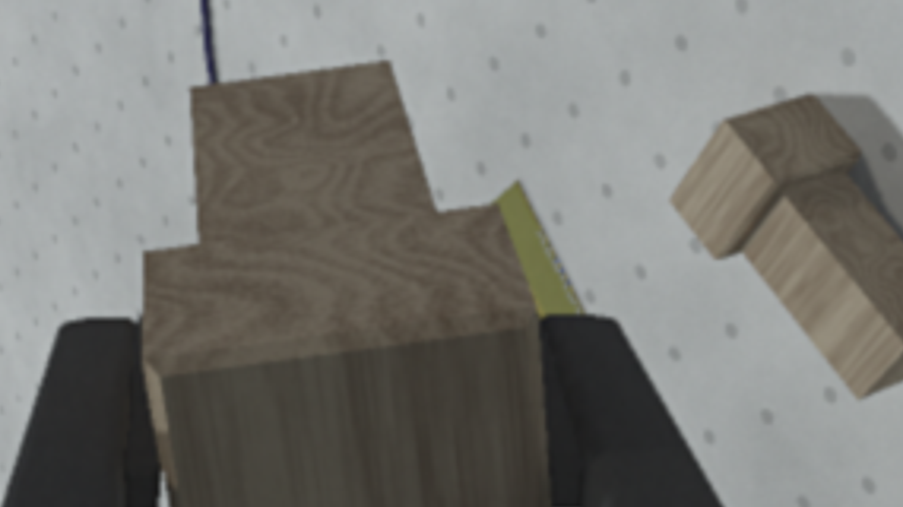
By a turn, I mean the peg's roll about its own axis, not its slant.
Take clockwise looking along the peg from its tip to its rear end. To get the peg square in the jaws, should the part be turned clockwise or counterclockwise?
Counterclockwise
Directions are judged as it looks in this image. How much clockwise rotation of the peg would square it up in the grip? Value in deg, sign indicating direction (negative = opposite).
7
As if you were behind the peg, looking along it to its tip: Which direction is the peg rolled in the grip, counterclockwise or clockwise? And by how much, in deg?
Counterclockwise, 7°
